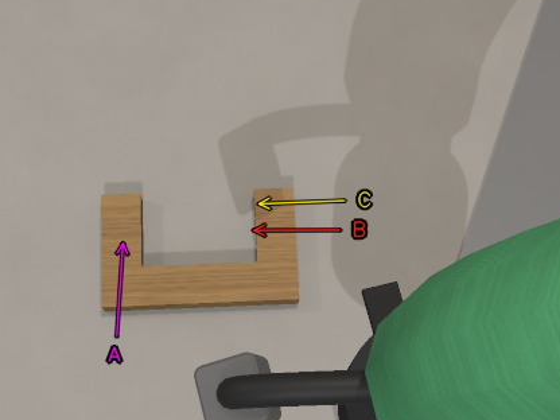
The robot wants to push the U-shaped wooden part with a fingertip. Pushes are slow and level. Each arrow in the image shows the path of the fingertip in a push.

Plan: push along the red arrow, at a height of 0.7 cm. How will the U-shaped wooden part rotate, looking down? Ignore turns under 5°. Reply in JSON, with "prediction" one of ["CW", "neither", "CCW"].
{"prediction": "CCW"}
